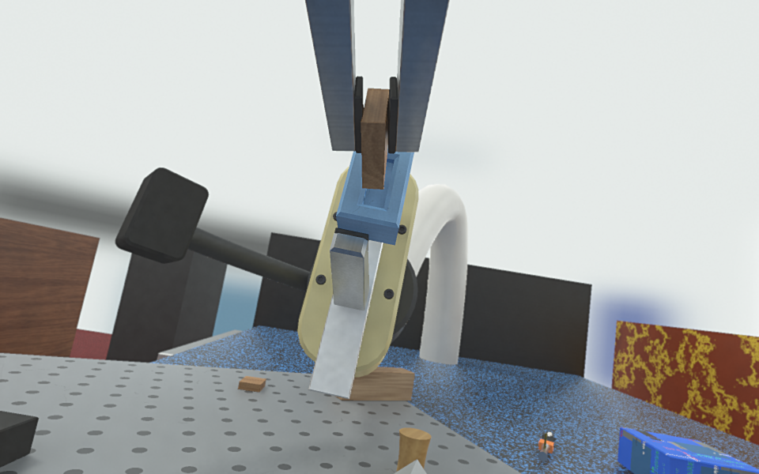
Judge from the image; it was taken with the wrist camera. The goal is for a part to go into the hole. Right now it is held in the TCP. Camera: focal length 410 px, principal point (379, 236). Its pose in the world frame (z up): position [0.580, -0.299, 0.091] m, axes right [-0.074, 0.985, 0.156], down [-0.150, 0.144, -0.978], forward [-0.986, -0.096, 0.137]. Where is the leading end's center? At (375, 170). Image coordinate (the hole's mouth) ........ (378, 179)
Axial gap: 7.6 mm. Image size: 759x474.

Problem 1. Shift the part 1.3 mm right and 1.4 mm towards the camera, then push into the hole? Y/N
No. That move goes the wrong way. Tilt the part's tail end 2° right and 22° towards the camera, pivoting on its leading end. Roll it 7° clockwise, as seen from its tail end. Move the part 1.3 mm right and 1.4 mm away from the camera. Then guide it straight in.
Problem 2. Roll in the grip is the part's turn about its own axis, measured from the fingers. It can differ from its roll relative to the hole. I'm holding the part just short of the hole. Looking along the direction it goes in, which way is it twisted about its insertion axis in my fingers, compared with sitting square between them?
Clockwise
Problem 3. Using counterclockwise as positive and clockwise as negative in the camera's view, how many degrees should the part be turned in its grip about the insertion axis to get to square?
+4°
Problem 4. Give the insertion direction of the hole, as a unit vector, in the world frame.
[-0.97, -0.08, -0.23]
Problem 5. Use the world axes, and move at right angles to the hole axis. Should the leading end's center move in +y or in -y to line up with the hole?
+y
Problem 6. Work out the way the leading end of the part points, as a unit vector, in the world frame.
[-0.82, 0.01, -0.57]
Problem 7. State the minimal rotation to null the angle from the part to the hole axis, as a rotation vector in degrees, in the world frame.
[-3, 21, 4]
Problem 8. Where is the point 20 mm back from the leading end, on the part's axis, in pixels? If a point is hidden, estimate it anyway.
(376, 109)
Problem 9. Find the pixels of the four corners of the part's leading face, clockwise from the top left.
(367, 152), (387, 154), (383, 190), (362, 188)
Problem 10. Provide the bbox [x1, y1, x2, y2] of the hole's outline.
[362, 153, 394, 206]
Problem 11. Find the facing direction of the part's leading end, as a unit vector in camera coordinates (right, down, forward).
[-0.02, 0.68, 0.73]
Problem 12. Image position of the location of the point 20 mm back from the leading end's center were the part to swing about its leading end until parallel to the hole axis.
(377, 129)
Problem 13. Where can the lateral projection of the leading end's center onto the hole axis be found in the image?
(379, 166)
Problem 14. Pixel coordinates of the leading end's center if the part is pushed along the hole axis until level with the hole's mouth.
(374, 182)
